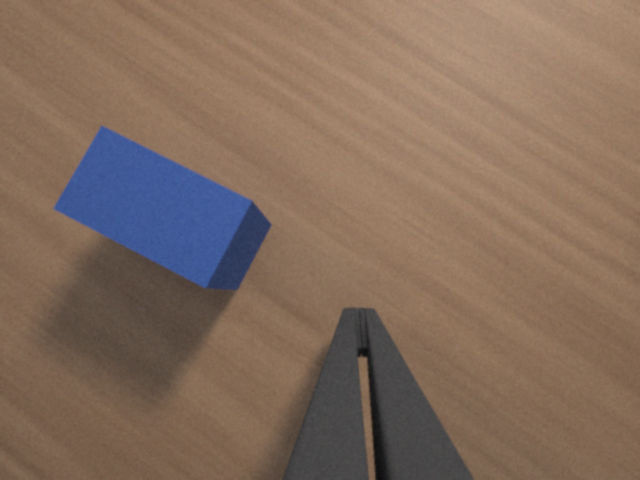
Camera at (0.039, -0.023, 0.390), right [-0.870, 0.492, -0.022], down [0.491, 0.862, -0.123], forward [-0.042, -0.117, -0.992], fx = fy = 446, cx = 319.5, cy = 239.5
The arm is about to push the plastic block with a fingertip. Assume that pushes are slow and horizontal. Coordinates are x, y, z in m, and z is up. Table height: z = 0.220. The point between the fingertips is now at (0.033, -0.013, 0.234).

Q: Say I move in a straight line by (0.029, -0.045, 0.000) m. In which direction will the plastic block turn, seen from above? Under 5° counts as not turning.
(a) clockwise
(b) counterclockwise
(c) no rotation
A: c

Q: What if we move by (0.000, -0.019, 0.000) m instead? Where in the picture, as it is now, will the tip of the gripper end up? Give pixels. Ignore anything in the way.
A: (331, 263)
